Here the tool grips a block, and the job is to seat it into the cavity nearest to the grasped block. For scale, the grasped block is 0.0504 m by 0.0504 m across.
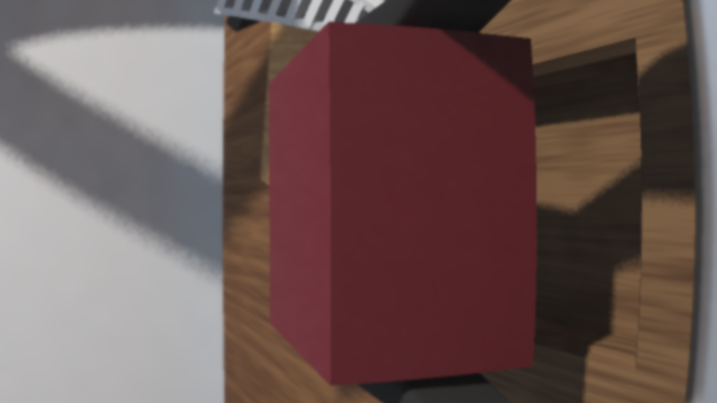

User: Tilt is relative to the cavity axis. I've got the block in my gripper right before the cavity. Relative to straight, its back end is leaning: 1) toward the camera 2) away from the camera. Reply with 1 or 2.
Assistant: 2
